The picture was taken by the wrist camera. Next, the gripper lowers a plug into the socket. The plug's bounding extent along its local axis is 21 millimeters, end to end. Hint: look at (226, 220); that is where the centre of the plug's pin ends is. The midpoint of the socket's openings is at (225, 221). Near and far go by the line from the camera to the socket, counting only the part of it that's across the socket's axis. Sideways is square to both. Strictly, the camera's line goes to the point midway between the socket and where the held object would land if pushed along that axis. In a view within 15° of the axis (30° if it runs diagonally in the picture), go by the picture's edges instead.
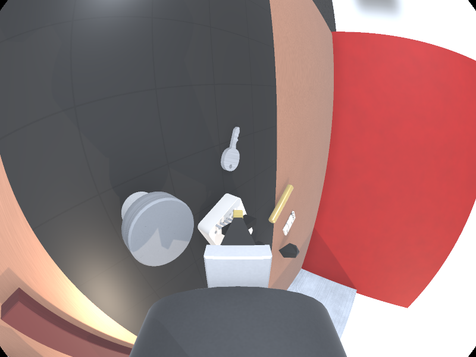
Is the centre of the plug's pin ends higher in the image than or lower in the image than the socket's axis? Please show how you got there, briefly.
Leading end at (226, 220), socket at (225, 221)
Gap along the axis ≈ 0.2 mm
Pushed straight in, it lands at (226, 219)
Its miss has a component of 1.9 px up in the image
Scale that way ≈ 1.13 px/mm
Offset = 1.9 / 1.13 = 1.7 mm
So: higher

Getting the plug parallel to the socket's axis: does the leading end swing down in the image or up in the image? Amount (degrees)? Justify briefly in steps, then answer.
Leading end at (226, 220)
10 mm back along its center line: (235, 223)
If it were straight, that would be at (235, 224)
The difference has a component of 0.3 px up in the image
At about 1.17 px/mm, that's 0.3 / 1.17 = 0.3 mm
Its rear end leans asin(0.3 / 10) = 2° that way, so its leading end points down in the image
So: up, 2°

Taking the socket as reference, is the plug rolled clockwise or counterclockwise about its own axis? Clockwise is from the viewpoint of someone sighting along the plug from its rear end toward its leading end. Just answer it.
clockwise

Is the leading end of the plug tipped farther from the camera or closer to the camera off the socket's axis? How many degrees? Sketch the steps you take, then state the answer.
If it were straight, the plug would be seen about 55° from end-on
It's seen about 55° from end-on
Its rear end leans 55 - 55 = 0°
So: 0°

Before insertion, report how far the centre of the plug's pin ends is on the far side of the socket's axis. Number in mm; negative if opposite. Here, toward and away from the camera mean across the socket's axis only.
0.7
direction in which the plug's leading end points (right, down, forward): [-0.78, -0.21, 0.59]
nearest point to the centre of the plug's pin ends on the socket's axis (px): (225, 221)
